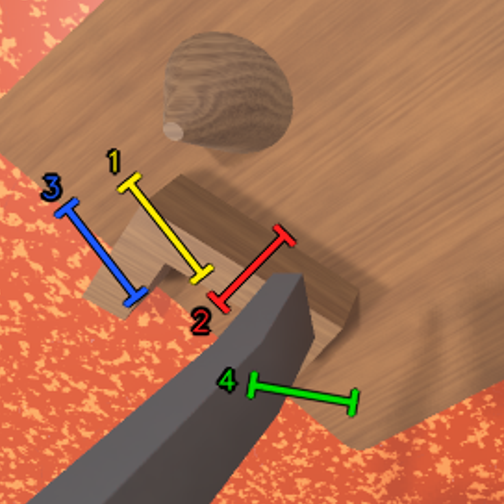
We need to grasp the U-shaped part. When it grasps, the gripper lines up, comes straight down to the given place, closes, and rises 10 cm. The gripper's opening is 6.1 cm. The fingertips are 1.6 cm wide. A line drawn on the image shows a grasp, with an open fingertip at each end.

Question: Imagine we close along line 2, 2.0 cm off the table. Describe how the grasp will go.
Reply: It's held firmly, and lifts cleanly.
